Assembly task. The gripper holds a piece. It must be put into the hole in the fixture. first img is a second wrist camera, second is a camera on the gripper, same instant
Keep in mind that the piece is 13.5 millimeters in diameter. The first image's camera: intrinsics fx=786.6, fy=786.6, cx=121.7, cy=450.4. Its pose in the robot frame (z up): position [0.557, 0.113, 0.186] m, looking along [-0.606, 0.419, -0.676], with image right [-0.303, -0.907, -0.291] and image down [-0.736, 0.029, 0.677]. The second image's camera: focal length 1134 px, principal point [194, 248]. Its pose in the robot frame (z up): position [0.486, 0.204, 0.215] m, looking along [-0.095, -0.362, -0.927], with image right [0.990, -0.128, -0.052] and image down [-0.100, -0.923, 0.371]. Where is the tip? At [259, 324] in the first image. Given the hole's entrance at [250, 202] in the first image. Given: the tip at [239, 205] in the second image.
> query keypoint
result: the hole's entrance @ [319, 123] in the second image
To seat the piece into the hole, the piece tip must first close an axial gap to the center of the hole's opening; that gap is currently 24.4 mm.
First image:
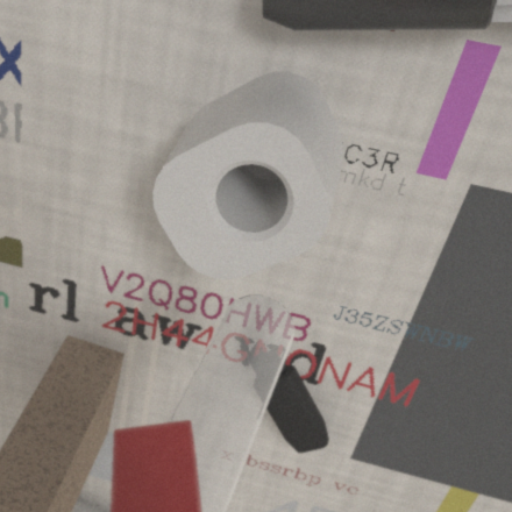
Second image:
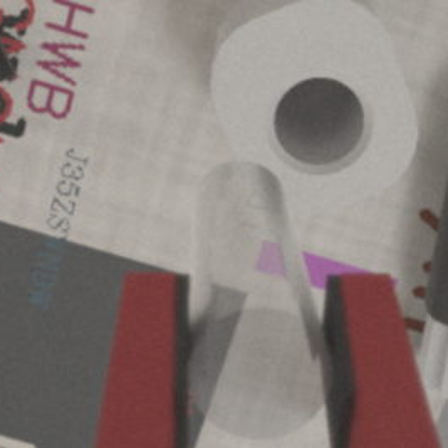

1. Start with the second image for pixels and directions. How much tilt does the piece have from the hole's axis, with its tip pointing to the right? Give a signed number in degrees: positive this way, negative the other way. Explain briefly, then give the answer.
Tip at [239, 205]
50 mm back along its center line: [256, 344]
If it were straight, that would be at [231, 372]
The difference has a component of 26.9 px to the right
At about 9.96 px/mm, that's 26.9 / 9.96 = 2.7 mm
Its tail end leans asin(2.7 / 50) = 3° that way, so its tip points to the left
=> -3
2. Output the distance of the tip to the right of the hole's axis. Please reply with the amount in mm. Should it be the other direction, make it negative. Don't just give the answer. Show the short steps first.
Tip at [239, 205], hole at [319, 123]
Gap along the axis ≈ 24.4 mm
Pushed straight in, it lands at [241, 154]
Its miss has a component of 79.5 px to the left
Scale that way ≈ 6.25 px/mm
Offset = 79.5 / 6.25 = 12.7 mm
=> -12.7
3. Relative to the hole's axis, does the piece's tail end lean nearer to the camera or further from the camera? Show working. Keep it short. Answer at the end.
If it were straight, the piece would be seen about 20° from end-on
It's seen about 16° from end-on
Its tail end leans 20 - 16 = 4° nearer to the camera, so its tip points further from the camera
=> nearer
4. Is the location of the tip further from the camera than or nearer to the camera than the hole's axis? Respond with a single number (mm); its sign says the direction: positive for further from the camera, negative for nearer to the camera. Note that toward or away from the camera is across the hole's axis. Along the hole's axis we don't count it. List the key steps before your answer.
The second image: tip at [239, 205], hole at [319, 123]
The first image: tip at [259, 324], hole at [250, 202]
Let g be the gap along the axis, d the offset away from the second image's camera, and s the offset to the right in the second image
s ≈ -12.7 mm
In the second image it looks 9.0 mm out along the axis: 0.27 g + 0.95 d + 0.12 s = 9.0
In the first image it looks 19.4 mm out along the axis: 0.47 g - 0.44 d - 0.77 s = 19.4
Solving: g = 24.4 mm, d = 4.2 mm
=> 4.2
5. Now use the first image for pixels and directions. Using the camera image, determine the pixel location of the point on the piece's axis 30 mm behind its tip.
[214, 422]
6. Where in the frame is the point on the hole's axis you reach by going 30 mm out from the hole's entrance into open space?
[218, 282]
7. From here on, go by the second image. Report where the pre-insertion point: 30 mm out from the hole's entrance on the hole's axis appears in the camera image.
[330, 184]
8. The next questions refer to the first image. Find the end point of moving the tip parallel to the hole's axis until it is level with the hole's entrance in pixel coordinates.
[279, 257]
